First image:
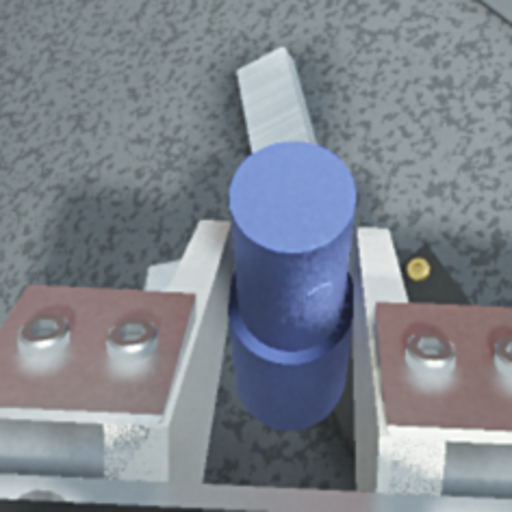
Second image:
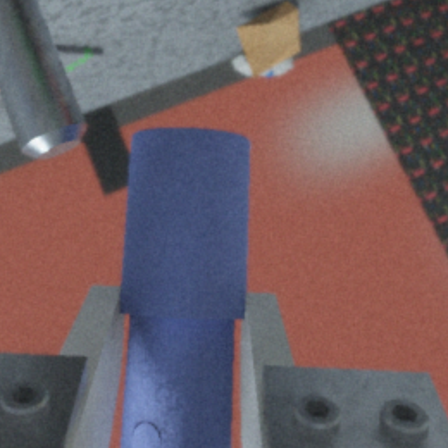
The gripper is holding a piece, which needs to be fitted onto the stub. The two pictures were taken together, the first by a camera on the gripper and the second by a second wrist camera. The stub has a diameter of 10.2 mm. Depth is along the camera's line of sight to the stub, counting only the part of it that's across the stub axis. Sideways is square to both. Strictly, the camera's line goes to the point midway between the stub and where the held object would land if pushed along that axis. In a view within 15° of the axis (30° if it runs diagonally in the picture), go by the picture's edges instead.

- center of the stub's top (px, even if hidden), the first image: (415,370)
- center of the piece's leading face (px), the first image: (290,369)
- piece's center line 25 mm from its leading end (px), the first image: (291,295)
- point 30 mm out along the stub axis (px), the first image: (336,283)
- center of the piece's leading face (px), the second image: (191,138)
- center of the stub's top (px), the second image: (58,150)
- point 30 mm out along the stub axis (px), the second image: (136,353)
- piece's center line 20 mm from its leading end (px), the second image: (184,280)
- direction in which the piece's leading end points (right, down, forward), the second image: [0.04, -0.95, 0.32]
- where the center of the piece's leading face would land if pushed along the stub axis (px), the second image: (174,100)
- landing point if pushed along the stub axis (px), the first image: (307,384)
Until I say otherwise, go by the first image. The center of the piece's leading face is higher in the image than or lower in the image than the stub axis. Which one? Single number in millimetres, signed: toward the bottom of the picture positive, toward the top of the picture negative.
+12.7
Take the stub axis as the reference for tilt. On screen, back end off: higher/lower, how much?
Higher, 18°
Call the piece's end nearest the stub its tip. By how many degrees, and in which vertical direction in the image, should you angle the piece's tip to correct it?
18° up
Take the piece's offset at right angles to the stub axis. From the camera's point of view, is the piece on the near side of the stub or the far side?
The far side.
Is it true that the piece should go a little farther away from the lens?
No
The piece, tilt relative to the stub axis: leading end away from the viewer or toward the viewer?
away
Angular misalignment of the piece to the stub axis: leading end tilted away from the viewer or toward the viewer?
away
